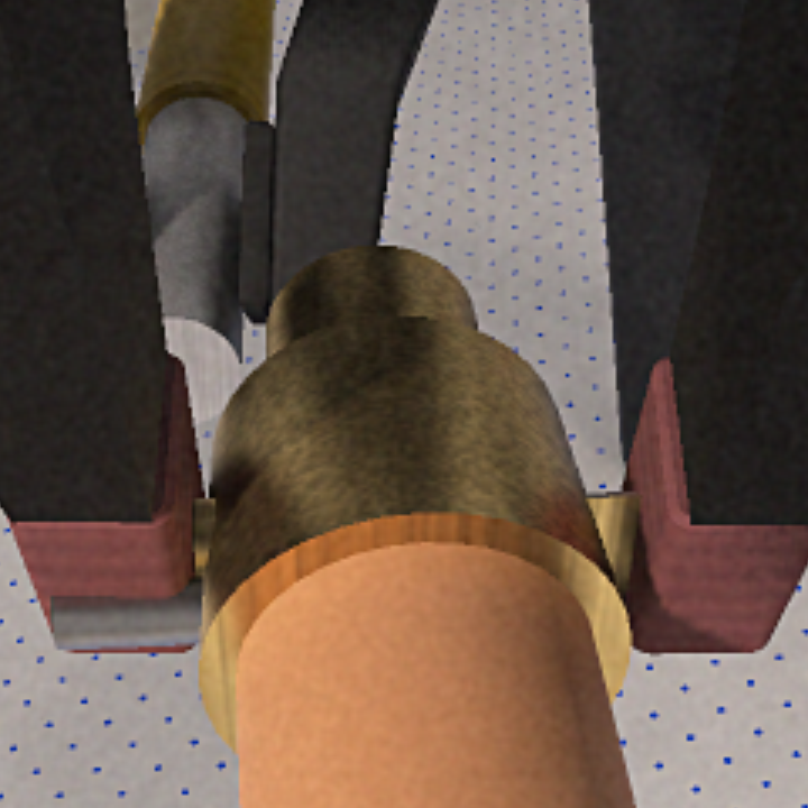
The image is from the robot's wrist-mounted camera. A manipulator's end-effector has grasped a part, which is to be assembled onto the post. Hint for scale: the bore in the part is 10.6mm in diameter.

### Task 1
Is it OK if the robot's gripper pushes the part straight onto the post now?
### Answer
Not yet. Tilt the part's tail end 2 degrees to the left, pivoting on its leading end. Shift the part 14.4 mm to the left and 6.8 mm further from the camera. Then slide it straight on.
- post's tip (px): (173, 373)
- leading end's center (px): (371, 332)
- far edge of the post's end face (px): (174, 426)
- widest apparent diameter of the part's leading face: 211 px
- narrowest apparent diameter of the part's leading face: 171 px
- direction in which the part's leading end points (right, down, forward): [-0.12, -0.65, 0.75]
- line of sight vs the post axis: 37 degrees
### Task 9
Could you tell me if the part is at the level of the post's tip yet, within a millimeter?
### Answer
no
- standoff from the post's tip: 3.5 mm
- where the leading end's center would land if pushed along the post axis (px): (369, 303)
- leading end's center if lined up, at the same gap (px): (170, 402)
